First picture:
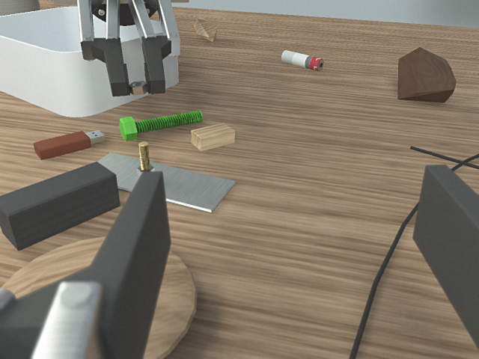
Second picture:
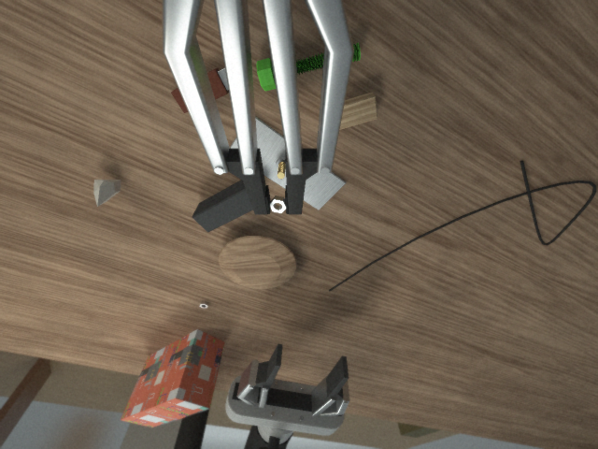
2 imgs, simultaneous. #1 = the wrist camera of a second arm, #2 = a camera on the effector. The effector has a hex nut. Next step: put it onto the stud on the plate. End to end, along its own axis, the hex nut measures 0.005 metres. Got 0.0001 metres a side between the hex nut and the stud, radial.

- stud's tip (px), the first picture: (143, 143)
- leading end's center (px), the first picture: (139, 92)
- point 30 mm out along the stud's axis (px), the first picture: (139, 98)
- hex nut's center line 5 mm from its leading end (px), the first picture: (137, 84)
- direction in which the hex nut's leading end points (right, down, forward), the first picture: [0.08, 0.83, 0.55]
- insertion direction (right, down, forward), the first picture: [-0.03, 0.86, 0.51]
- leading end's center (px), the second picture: (279, 201)
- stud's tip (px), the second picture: (281, 175)
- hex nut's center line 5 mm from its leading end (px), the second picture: (277, 206)
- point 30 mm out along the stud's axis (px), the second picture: (278, 197)
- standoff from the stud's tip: 33.9 mm
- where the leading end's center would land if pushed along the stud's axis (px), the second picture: (281, 176)
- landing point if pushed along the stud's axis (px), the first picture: (144, 144)
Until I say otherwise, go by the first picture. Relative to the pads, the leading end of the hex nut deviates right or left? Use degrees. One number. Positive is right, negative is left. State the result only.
7
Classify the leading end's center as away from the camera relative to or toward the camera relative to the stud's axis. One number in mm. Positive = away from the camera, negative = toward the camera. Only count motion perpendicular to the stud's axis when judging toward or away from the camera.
-0.8
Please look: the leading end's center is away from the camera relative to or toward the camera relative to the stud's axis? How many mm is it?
toward, 0.8 mm
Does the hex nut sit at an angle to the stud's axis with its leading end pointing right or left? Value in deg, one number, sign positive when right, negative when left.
7
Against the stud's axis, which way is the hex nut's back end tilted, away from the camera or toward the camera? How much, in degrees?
toward, 1°
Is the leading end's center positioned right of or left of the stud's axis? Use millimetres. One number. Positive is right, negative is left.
0.6
